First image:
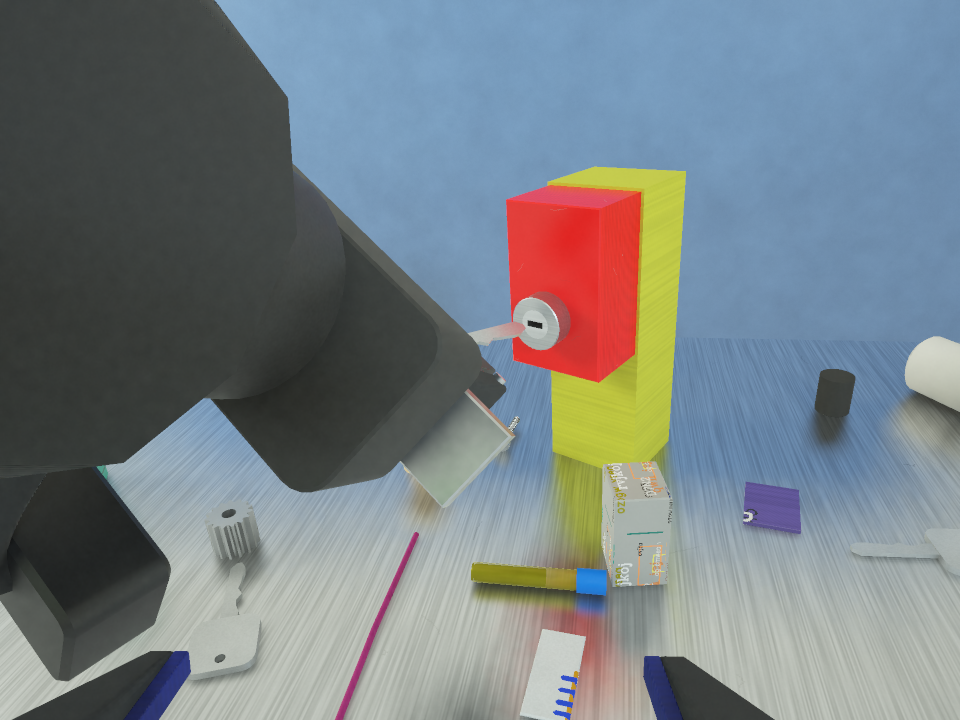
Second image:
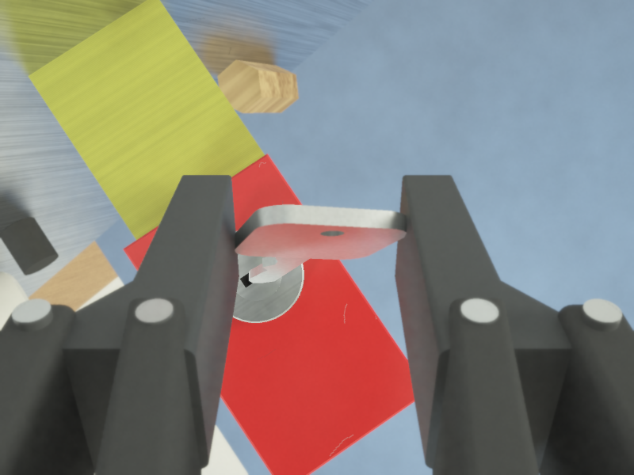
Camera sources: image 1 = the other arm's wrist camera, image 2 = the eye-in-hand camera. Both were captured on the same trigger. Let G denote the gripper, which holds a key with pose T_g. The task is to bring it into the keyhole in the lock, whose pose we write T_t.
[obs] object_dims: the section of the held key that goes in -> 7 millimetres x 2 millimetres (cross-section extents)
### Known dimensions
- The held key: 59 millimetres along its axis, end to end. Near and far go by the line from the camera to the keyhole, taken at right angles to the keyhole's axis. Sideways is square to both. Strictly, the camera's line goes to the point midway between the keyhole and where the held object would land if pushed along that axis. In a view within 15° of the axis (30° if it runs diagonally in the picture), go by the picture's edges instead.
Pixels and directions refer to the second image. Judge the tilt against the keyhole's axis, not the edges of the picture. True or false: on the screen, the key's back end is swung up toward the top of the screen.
True
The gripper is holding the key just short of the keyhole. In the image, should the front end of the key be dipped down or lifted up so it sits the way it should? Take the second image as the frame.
up
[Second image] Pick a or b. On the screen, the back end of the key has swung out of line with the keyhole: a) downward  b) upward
b
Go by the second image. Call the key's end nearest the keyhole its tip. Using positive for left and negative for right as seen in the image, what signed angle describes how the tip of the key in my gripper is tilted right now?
17°
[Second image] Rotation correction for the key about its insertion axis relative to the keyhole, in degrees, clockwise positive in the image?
-34
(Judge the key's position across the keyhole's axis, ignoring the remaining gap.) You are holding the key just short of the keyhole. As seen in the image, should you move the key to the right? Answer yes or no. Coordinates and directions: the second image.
No
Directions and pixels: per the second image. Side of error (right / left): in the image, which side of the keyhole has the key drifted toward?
Right
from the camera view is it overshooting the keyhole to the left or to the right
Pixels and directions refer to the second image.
to the right
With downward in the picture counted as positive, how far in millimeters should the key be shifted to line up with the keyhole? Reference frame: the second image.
-1.2 mm
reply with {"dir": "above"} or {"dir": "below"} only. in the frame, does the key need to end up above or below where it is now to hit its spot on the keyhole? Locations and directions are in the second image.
{"dir": "above"}
